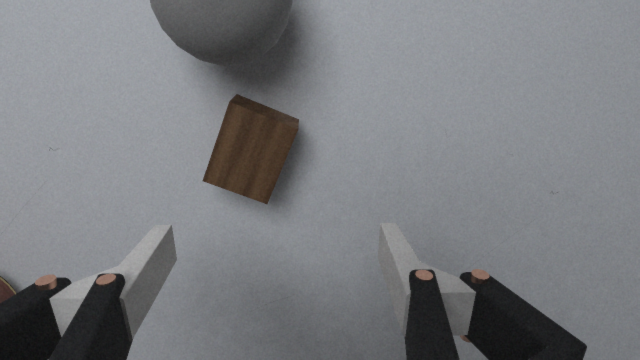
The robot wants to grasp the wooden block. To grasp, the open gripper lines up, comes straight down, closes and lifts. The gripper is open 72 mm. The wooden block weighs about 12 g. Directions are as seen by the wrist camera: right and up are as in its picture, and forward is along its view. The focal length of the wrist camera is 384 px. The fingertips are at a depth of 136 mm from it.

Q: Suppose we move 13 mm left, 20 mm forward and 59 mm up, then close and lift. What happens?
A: A finger catches its edge, and pushes it aside.

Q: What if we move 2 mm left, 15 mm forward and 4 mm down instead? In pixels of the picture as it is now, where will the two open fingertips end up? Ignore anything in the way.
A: (183, 245) and (367, 243)

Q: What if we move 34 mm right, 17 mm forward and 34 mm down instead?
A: (278, 321) and (458, 318)
